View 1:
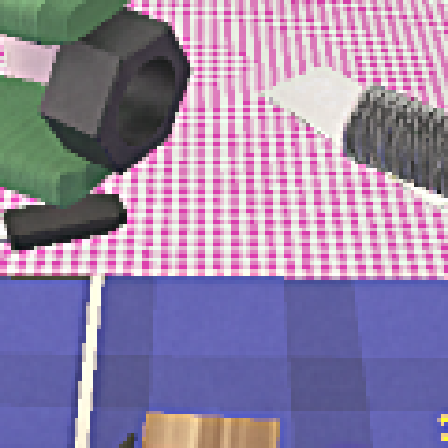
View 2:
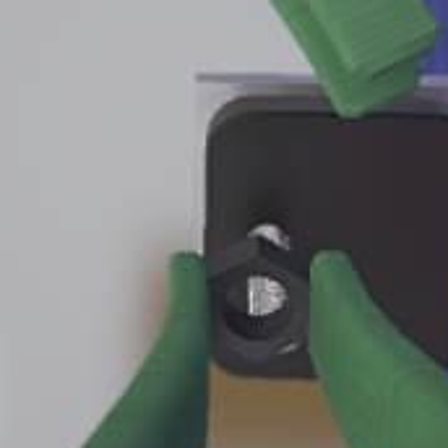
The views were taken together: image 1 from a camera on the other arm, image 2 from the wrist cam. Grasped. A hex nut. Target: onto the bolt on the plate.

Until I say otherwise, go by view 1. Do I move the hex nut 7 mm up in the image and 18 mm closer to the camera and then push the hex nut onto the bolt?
Not yet. That move goes the wrong way. Shift the hex nut 7 mm up in the image and 18 mm farther from the camera. Then push it straight on.
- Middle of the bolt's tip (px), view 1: (360,120)
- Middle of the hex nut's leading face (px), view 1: (147,101)
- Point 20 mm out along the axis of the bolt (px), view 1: (223,68)
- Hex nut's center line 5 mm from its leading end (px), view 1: (113,86)
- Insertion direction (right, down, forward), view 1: [0.78, 0.38, -0.49]
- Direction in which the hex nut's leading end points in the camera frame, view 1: [0.78, 0.40, -0.48]
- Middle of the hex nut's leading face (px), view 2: (256,284)
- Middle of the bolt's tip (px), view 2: (278,330)
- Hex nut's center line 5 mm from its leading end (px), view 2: (256,299)
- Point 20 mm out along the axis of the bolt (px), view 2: (285,391)
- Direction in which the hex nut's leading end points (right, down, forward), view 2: [0.09, -0.29, 0.95]
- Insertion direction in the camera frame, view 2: [0.06, -0.29, 0.96]
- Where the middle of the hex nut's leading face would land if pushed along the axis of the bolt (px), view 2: (252,239)
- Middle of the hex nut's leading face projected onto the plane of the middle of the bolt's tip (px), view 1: (280,155)
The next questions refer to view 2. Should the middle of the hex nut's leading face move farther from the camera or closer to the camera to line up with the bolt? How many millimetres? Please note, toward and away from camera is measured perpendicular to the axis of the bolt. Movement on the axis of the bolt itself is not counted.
Farther, 19 mm
